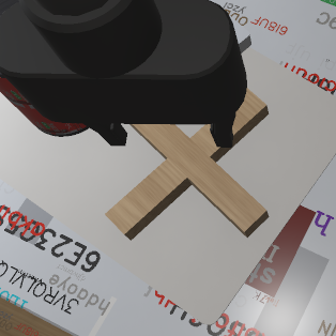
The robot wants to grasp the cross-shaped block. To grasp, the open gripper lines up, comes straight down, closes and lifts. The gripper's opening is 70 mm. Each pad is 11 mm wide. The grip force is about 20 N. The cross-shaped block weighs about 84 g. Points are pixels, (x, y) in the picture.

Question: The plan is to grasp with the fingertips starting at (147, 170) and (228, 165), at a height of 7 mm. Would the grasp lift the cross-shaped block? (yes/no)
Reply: yes
